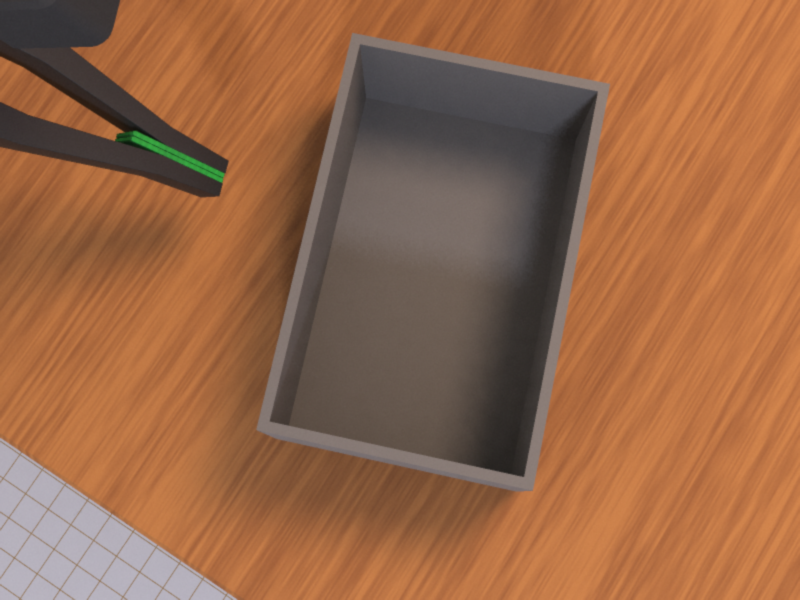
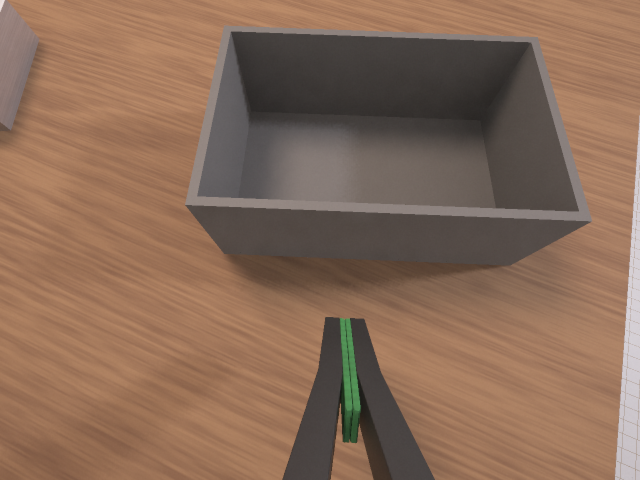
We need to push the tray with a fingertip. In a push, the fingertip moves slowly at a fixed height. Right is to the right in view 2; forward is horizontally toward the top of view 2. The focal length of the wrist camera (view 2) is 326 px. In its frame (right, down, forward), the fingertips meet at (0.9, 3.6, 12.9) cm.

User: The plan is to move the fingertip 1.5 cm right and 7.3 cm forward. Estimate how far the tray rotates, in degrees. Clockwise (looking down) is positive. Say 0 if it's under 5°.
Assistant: 0

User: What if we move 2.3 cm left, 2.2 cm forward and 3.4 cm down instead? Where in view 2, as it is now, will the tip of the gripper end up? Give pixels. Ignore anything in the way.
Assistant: (293, 294)

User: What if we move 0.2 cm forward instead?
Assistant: (343, 327)

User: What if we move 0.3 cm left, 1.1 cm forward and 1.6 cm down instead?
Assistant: (334, 310)

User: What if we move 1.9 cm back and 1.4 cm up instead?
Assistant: (348, 387)
